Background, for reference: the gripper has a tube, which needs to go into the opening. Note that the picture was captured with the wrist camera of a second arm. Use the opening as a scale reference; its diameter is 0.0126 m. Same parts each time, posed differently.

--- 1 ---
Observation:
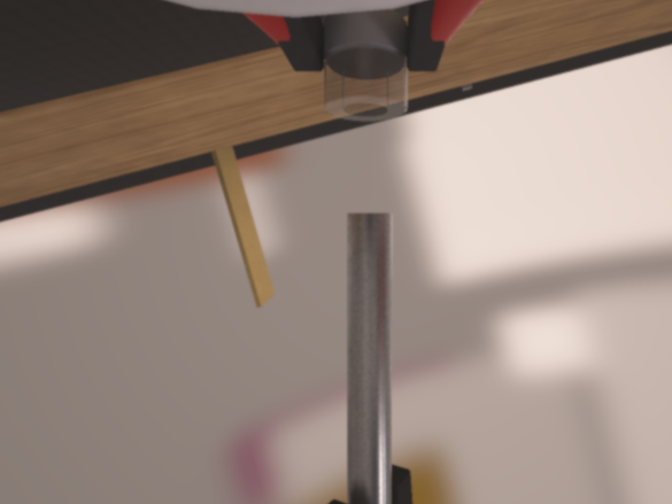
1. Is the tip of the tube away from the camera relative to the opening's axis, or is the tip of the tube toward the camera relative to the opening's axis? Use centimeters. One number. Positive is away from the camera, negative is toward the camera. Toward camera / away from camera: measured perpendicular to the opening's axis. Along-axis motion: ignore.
-0.29
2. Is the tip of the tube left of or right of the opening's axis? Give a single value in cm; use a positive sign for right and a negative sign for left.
0.11
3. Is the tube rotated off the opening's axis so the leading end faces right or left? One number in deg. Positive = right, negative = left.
0
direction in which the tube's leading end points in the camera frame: [0.00, -1.00, -0.01]
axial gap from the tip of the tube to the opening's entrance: 2.87 cm

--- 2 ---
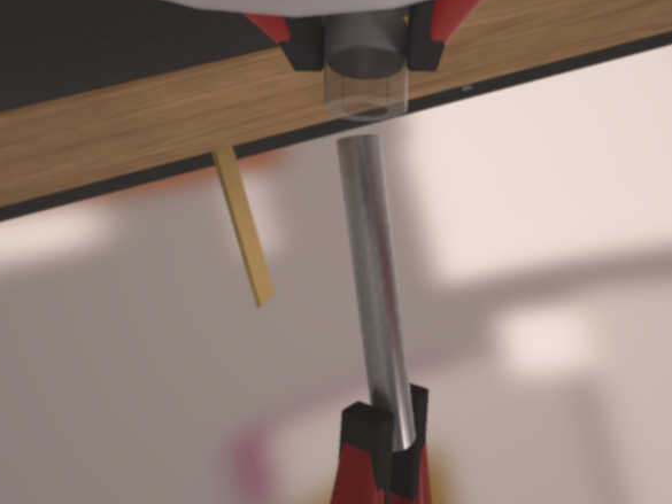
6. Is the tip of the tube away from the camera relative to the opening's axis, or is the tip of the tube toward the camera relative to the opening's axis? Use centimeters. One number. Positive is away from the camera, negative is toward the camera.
-0.13
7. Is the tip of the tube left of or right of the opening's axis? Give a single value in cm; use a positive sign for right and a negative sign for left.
-0.20
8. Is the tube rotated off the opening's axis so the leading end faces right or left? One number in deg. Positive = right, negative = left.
-7
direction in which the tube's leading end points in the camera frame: [-0.12, -0.99, -0.10]
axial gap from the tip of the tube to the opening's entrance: 0.81 cm

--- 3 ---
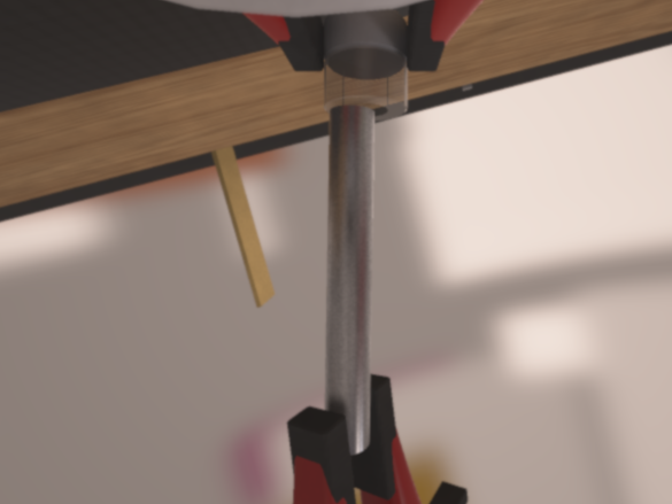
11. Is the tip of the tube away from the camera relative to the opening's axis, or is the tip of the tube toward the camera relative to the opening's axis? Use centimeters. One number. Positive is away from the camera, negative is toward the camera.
-0.26
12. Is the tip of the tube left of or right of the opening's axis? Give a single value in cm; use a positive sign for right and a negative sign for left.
-0.37
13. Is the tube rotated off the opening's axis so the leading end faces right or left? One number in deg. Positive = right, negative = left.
1
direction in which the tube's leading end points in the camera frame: [0.01, -1.00, 0.01]
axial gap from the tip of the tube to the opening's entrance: 0.14 cm

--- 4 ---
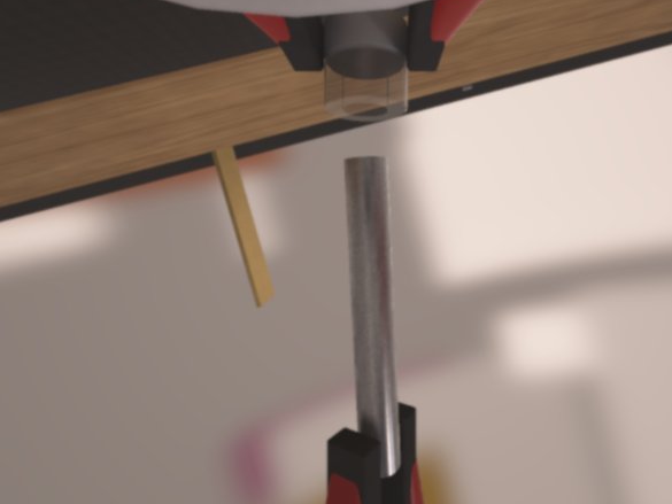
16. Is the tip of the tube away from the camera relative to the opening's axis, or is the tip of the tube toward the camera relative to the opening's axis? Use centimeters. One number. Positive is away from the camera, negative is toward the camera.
0.00
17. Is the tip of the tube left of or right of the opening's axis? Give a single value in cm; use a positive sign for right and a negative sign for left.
0.00
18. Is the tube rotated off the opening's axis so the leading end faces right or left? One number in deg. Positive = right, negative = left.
-3
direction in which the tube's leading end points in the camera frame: [-0.04, -1.00, -0.06]
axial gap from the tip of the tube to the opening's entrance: 1.35 cm

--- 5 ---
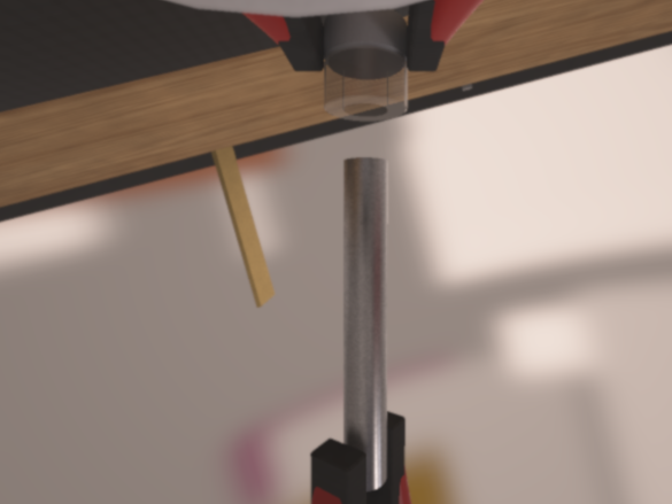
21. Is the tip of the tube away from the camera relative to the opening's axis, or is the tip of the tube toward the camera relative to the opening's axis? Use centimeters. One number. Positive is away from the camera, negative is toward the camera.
0.00
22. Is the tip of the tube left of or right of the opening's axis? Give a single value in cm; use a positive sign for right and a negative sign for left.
0.00
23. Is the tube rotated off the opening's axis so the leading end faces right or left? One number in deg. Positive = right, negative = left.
0
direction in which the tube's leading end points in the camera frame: [0.00, -1.00, -0.01]
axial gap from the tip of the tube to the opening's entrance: 1.41 cm

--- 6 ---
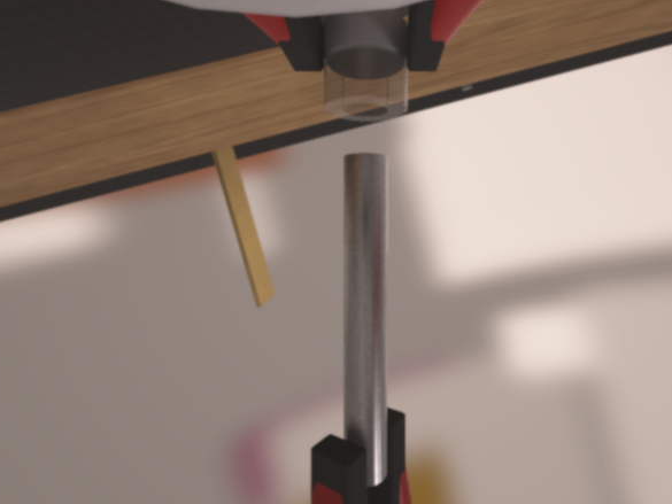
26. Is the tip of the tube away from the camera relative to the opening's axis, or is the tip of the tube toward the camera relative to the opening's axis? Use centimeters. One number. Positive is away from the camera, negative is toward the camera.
0.00
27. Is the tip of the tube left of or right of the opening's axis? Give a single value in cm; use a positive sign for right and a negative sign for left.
0.00
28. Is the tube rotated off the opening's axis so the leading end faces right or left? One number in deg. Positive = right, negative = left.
0
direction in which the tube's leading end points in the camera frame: [0.00, -1.00, -0.01]
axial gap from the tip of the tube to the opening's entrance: 1.29 cm
